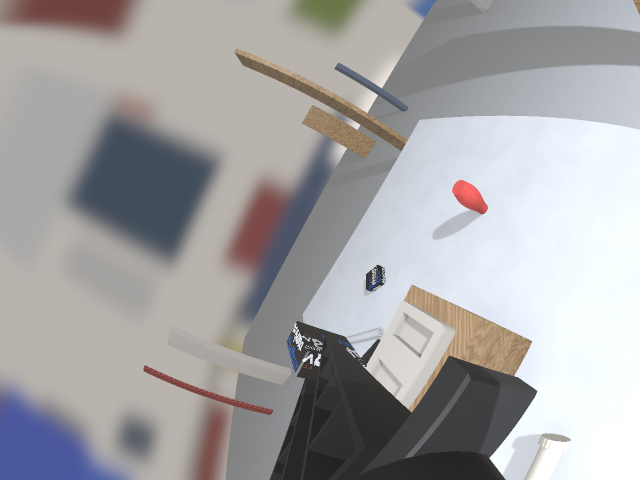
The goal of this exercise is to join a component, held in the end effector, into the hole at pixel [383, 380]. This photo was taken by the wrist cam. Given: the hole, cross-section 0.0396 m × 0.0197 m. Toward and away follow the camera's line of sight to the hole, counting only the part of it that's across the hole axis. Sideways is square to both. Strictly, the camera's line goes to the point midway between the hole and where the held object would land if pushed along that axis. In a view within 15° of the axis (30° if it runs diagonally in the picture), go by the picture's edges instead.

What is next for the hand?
Move the component 9 mm down in the image and 17 mm farther from the camera. Then guide it straight in.
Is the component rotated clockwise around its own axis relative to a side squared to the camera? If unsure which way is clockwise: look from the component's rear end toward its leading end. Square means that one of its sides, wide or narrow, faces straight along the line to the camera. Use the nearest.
yes
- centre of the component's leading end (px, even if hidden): (350, 361)
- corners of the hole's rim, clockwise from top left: (378, 357), (403, 385), (388, 406), (367, 376)
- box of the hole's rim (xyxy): [367, 357, 403, 406]
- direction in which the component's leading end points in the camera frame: [0.87, 0.41, 0.27]
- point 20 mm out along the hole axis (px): (362, 377)
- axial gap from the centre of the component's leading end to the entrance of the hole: 44 mm
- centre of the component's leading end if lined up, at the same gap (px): (334, 370)
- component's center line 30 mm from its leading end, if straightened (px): (307, 349)
